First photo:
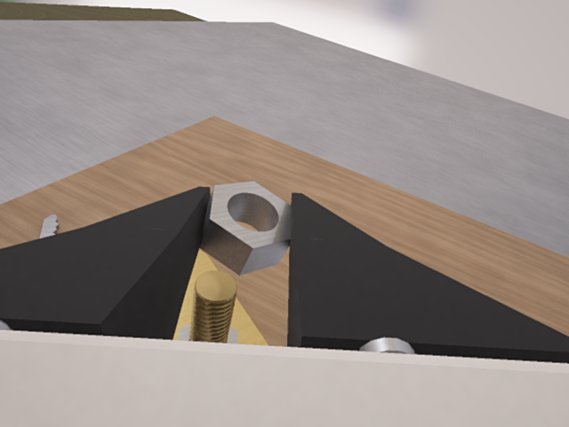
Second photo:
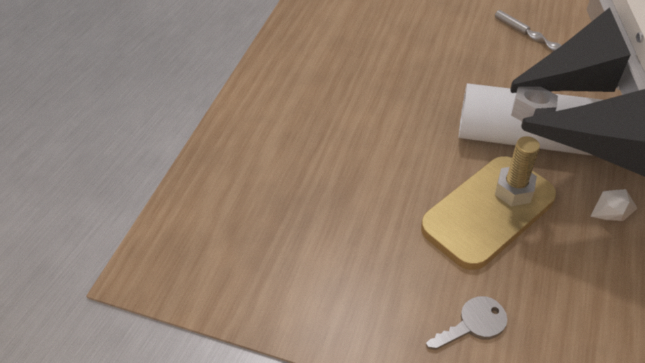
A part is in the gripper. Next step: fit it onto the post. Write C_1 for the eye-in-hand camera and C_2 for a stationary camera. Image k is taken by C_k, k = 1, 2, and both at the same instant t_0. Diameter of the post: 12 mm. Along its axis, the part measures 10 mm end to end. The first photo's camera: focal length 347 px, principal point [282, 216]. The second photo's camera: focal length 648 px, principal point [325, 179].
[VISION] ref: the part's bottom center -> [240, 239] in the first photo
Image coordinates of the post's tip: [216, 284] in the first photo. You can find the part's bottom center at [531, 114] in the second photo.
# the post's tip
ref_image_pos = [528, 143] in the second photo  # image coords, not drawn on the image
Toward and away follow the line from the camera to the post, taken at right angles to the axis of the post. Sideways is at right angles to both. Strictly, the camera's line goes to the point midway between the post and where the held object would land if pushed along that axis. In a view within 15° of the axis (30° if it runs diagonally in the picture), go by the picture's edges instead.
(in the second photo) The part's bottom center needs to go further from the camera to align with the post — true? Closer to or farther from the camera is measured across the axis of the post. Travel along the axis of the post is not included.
no
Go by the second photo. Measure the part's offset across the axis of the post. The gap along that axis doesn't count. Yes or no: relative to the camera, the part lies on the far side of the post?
Yes
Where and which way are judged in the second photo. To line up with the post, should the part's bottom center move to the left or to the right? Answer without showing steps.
right
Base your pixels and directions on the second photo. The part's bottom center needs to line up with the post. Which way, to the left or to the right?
right
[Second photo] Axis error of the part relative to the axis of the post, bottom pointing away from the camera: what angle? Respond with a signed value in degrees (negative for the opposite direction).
-11.6
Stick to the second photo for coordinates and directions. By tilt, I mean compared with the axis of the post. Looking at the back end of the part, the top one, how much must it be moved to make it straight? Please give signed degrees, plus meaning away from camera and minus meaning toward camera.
-11.6°
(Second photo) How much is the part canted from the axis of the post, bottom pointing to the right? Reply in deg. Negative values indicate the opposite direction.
-0.8
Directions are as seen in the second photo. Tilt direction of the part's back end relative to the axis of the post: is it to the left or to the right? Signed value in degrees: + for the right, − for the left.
0.8
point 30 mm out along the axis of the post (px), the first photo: [229, 193]
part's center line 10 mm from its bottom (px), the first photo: [253, 211]
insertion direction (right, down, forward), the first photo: [-0.21, 0.79, 0.58]
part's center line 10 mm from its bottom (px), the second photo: [537, 97]
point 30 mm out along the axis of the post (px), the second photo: [541, 100]
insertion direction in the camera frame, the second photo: [0.03, 0.64, 0.76]
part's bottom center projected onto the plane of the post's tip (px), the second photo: [524, 137]
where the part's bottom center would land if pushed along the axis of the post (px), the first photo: [232, 285]
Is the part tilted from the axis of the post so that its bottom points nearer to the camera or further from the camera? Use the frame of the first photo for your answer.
further
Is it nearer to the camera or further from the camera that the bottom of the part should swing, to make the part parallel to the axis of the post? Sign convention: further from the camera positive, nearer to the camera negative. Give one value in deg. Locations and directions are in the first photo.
-6.5
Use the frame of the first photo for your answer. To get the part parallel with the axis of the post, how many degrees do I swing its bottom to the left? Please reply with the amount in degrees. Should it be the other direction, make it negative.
-9.6
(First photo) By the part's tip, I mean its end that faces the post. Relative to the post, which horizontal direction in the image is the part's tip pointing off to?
Left
